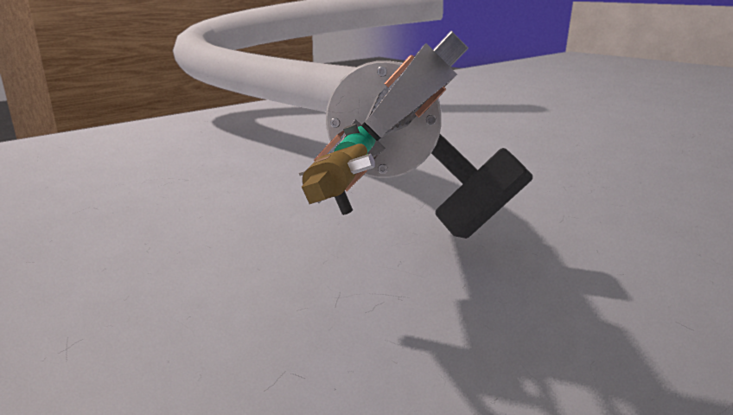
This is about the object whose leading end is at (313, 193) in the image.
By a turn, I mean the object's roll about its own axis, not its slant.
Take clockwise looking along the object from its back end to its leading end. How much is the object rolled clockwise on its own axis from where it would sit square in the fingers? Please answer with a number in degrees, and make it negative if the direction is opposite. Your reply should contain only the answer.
-26
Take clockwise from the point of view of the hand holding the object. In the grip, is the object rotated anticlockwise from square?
yes
